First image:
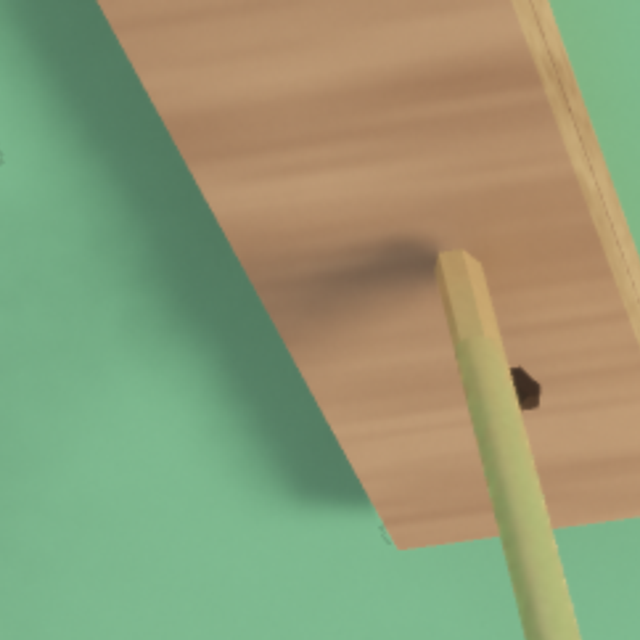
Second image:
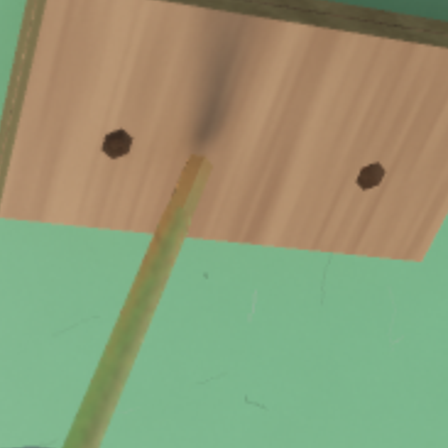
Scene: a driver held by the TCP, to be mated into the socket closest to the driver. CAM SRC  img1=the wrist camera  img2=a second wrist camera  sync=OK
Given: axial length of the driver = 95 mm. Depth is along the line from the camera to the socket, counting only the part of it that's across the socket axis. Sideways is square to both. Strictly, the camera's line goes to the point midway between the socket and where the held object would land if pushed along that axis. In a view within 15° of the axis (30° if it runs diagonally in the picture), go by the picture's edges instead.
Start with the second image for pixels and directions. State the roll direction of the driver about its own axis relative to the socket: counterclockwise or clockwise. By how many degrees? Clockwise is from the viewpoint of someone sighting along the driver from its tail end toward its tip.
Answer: clockwise, 7 degrees
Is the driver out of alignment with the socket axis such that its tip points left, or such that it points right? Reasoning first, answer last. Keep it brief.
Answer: Tip at (199, 164)
30 mm back along its center line: (126, 338)
If it were straight, that would be at (273, 316)
The difference has a component of 143.2 px left
At about 9.42 px/mm, that's 143.2 / 9.42 = 15.2 mm
Its tail end leans asin(15.2 / 30) = 30° that way, so its tip points right
So: right
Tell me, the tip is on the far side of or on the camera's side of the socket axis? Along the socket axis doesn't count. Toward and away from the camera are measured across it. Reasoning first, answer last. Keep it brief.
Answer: The second image: tip at (199, 164), socket at (117, 144)
The first image: tip at (457, 266), socket at (518, 389)
Let g be the gap along the axis, d the offset away from the second image's camera, and s the offset to the right in the second image
s ≈ 7.9 mm
In the second image it looks 6.4 mm out along the axis: 0.55 g + 0.84 d - 0.04 s = 6.4
In the first image it looks -4.5 mm out along the axis: 0.46 g - 0.88 d + 0.08 s = -4.5
Solving: g = 1.8 mm, d = 6.8 mm
So: far side
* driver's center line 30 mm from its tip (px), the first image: (531, 552)
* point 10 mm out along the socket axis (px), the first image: (481, 433)
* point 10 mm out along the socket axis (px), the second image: (136, 190)
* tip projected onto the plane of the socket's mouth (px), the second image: (195, 156)
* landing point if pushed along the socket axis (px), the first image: (464, 259)
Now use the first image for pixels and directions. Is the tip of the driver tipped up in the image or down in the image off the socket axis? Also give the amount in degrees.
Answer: up, 25 degrees
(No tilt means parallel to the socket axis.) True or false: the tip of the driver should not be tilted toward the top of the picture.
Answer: True
